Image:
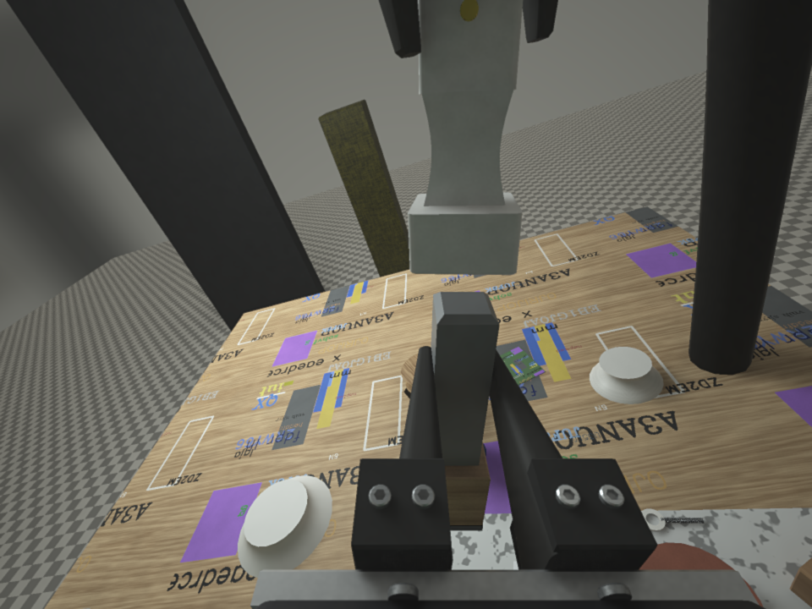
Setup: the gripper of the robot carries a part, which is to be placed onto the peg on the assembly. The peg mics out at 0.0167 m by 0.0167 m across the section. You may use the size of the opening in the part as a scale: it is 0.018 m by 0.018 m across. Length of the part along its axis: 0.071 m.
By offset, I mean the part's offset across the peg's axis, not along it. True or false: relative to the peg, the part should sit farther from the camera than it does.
True

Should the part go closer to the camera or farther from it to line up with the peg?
Farther

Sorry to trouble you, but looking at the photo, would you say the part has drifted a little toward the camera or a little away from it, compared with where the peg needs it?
toward

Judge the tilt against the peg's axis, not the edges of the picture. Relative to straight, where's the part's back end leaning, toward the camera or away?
It's leaning away from the camera.

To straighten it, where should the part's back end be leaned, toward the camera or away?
It should be leaned toward the camera.

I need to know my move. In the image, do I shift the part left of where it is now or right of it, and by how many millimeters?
Right of it, 1.6 mm

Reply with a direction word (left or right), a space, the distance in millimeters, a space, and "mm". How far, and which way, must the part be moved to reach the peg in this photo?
right 1.6 mm

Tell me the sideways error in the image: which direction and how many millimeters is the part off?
Left, 1.6 mm

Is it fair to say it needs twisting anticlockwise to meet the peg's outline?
Yes

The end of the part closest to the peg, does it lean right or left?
It leans right.

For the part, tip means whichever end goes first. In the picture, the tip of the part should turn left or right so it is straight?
left
